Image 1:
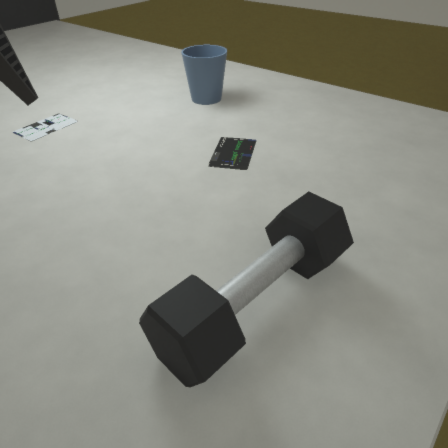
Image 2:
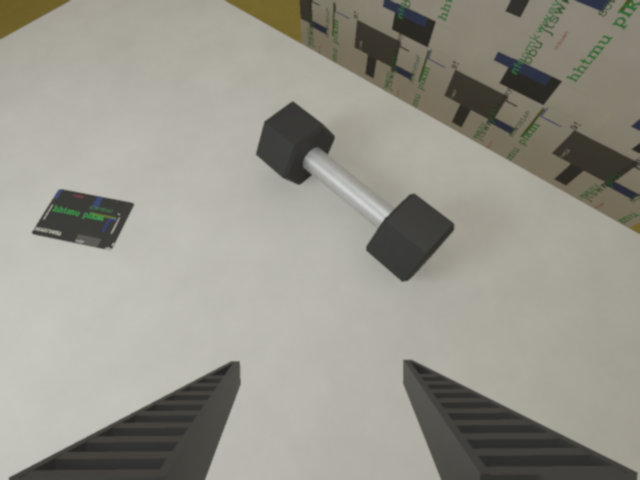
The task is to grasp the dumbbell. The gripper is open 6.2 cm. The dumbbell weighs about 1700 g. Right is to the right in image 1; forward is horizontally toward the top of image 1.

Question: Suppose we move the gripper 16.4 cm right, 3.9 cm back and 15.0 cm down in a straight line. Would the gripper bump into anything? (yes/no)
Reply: yes
